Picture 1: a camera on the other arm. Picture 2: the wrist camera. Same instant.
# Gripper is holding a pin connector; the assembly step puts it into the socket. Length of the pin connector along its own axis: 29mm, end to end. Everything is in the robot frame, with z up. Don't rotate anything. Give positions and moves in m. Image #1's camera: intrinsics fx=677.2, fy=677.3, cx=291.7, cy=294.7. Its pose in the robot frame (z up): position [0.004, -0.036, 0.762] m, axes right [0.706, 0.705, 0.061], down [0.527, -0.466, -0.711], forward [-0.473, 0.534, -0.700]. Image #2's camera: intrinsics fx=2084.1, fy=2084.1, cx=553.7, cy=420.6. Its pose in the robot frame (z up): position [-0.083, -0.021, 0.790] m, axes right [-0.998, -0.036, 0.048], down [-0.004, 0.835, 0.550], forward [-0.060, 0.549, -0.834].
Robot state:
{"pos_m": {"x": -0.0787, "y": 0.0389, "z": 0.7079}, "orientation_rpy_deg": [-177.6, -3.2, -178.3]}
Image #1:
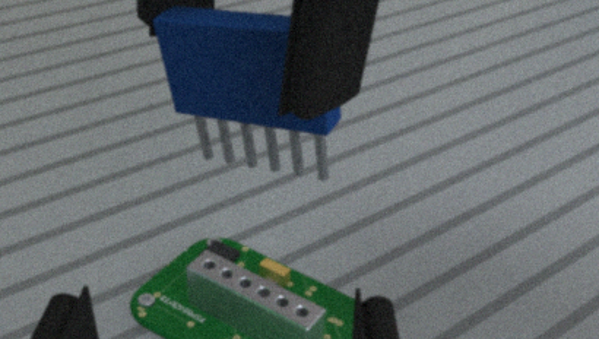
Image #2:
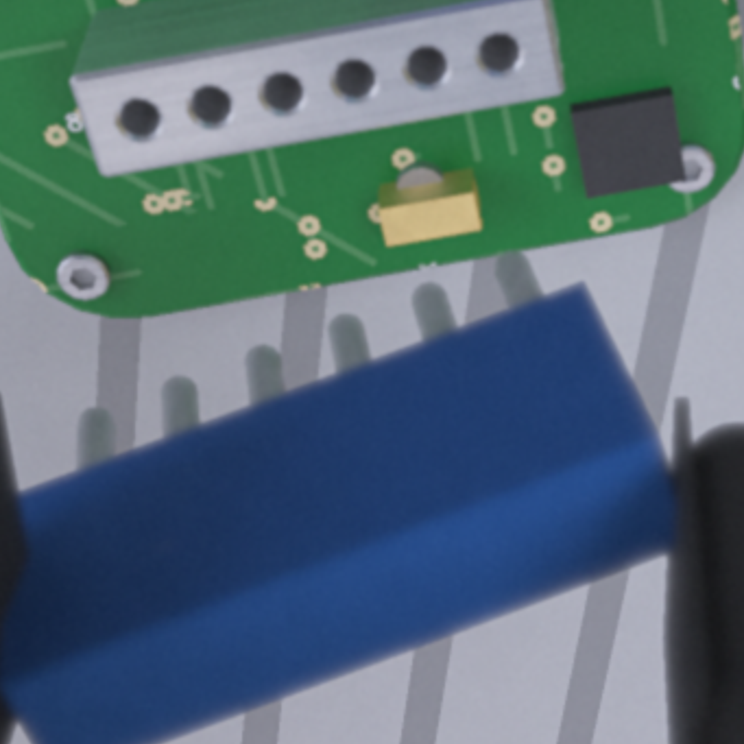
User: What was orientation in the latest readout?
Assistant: [-177.6, -3.2, -178.3]
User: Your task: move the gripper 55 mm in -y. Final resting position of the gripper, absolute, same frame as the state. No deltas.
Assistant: {"x": -0.0787, "y": -0.0161, "z": 0.7079}
